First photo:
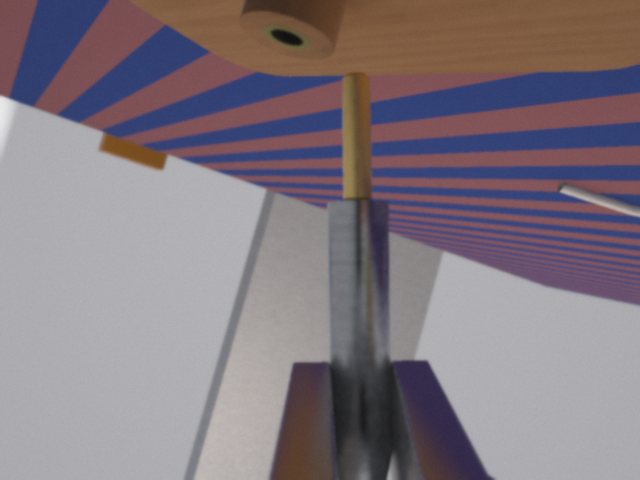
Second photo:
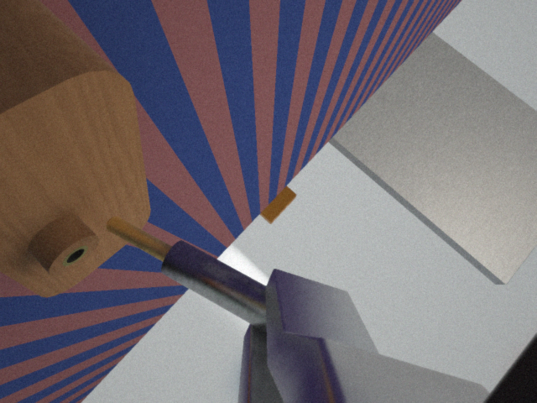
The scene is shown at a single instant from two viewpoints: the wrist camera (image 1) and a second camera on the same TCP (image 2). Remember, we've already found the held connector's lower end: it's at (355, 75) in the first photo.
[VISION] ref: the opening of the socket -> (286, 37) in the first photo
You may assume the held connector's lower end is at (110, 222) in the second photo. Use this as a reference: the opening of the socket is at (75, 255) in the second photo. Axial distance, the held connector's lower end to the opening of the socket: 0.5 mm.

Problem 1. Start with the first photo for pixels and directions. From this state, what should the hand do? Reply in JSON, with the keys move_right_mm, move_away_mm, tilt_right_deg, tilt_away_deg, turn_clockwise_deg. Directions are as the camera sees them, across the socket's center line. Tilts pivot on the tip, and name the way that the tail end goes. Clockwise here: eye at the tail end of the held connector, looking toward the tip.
{"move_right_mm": -10.4, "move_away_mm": -4.1, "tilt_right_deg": -17, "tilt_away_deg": 0, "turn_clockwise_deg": 0}
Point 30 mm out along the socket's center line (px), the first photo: (223, 256)
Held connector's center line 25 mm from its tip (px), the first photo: (358, 252)
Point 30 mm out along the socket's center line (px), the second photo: (163, 347)
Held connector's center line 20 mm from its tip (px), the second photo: (180, 261)
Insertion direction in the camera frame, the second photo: [-0.73, -0.67, 0.13]
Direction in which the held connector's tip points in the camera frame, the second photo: [-0.88, -0.43, 0.21]
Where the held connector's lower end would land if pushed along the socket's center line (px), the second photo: (109, 220)
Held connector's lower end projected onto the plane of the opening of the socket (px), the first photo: (356, 71)
